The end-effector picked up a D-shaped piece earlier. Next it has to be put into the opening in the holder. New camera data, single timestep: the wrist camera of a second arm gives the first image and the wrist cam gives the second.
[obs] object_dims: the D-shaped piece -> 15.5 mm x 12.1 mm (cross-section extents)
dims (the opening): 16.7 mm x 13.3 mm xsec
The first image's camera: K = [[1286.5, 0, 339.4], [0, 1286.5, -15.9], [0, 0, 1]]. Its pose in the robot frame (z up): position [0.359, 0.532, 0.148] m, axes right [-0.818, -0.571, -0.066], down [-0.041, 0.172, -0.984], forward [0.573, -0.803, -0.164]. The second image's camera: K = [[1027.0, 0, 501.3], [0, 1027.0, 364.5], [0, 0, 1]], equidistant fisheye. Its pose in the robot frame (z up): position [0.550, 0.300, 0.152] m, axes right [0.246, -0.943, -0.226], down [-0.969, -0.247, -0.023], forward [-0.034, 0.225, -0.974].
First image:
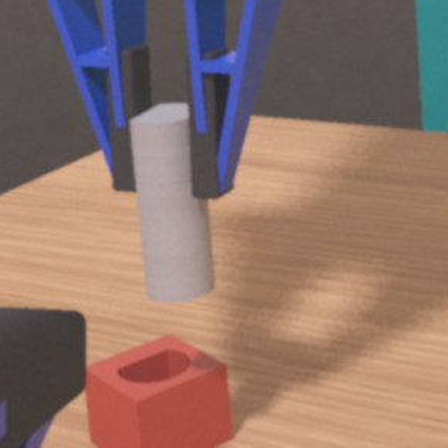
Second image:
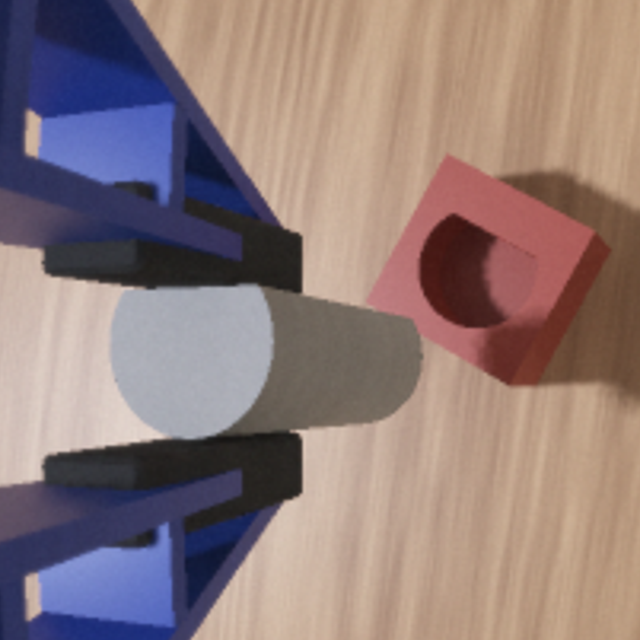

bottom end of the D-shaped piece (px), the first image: (179, 287)
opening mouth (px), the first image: (154, 365)
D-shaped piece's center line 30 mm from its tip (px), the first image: (167, 152)
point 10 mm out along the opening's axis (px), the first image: (150, 324)
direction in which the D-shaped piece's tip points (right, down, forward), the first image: [0.07, 0.98, 0.16]
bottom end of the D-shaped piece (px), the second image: (358, 357)
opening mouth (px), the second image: (477, 267)
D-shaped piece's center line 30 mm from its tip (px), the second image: (237, 346)
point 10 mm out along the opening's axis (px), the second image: (457, 258)
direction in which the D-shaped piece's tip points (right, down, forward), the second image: [0.23, 0.02, 0.97]
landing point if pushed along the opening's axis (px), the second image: (419, 362)
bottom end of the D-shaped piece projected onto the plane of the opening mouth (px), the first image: (188, 388)
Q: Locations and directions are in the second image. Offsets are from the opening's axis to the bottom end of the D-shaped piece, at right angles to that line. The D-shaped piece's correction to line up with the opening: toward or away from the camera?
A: Toward
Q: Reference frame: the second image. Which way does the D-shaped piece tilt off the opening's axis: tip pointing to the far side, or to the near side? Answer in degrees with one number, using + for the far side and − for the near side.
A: 0
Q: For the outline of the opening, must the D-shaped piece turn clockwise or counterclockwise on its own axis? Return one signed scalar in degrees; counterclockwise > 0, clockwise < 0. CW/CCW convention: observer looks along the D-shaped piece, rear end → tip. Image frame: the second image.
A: -29
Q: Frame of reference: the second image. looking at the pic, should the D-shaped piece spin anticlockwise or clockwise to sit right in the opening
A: clockwise
